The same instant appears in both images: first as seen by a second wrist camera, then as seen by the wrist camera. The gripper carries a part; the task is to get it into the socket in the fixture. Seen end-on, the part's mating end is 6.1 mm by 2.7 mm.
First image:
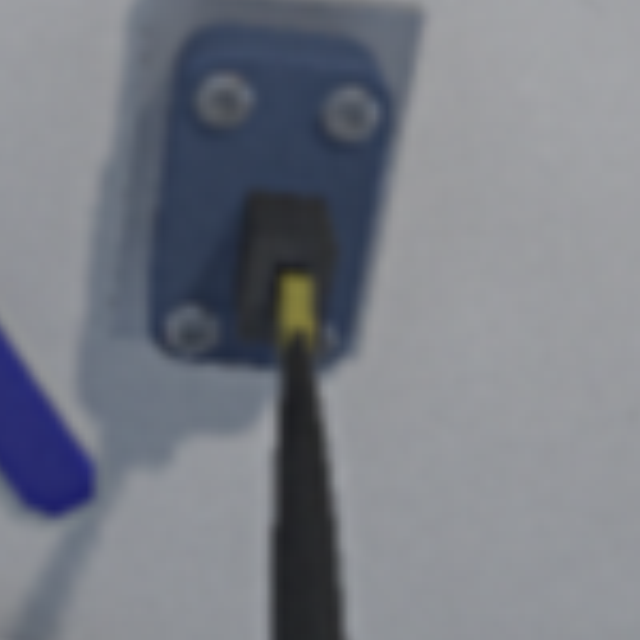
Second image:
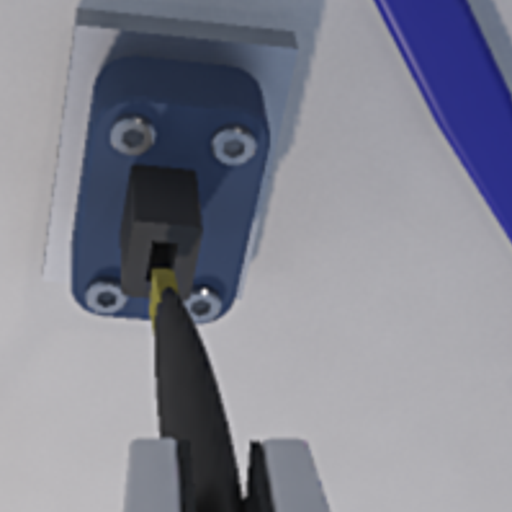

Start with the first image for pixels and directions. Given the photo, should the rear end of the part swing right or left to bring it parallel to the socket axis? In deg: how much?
5° right

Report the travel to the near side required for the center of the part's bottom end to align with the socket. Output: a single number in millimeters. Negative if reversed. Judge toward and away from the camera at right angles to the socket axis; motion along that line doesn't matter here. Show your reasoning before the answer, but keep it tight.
The first image: leading end at (293, 296), socket at (287, 293)
The second image: leading end at (161, 289), socket at (161, 262)
Let g be the gap along the axis, d the offset away from the first image's camera, and s the offset to the right in the first image
s ≈ 0.5 mm
In the first image it looks 0.4 mm out along the axis: 0.45 g + 0.89 d = 0.4
In the second image it looks 3.6 mm out along the axis: 0.63 g - 0.77 d + 0.08 s = 3.6
Solving: g = 3.8 mm, d = -1.5 mm
Final answer: -1.5

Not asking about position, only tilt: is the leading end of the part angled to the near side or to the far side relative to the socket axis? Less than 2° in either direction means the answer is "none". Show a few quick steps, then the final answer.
Leading end at (293, 296)
30 mm back along its center line: (302, 521)
If it were straight, that would be at (319, 446)
The difference has a component of 80.3 px to the far side
At about 9.21 px/mm, that's 80.3 / 9.21 = 8.7 mm
Its rear end leans asin(8.7 / 30) = 17° that way, so its leading end points to the near side
Final answer: Near side
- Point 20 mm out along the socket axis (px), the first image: (303, 384)
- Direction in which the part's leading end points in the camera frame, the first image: [0.02, -0.68, 0.73]
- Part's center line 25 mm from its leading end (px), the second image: (179, 374)
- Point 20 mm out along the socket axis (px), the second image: (168, 366)
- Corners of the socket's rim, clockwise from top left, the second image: (152, 240), (178, 243), (170, 283), (145, 280)
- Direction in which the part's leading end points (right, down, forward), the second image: [-0.05, -0.22, 0.97]
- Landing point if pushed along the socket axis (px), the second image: (159, 271)
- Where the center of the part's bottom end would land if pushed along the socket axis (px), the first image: (290, 280)

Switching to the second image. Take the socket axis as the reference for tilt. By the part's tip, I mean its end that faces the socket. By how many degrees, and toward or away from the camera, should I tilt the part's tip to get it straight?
17 degrees, toward the camera.

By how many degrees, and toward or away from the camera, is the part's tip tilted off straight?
17 degrees, away from the camera.
